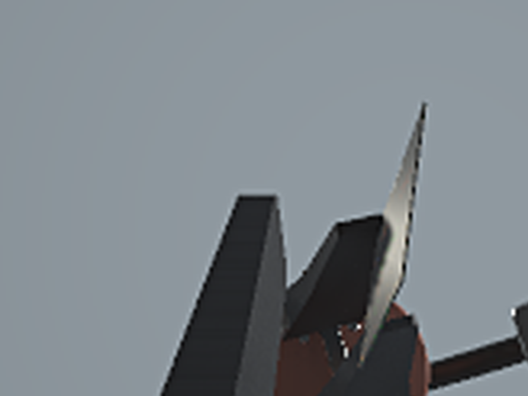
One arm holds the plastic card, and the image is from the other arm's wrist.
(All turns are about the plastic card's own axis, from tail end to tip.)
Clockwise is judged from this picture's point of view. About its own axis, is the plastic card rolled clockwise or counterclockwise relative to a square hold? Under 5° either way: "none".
Clockwise
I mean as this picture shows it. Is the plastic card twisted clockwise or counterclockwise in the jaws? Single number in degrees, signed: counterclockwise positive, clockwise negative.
-24.7
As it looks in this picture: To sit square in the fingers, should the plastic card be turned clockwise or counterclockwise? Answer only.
Counterclockwise
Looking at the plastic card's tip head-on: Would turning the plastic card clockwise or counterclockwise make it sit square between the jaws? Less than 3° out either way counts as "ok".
Counterclockwise
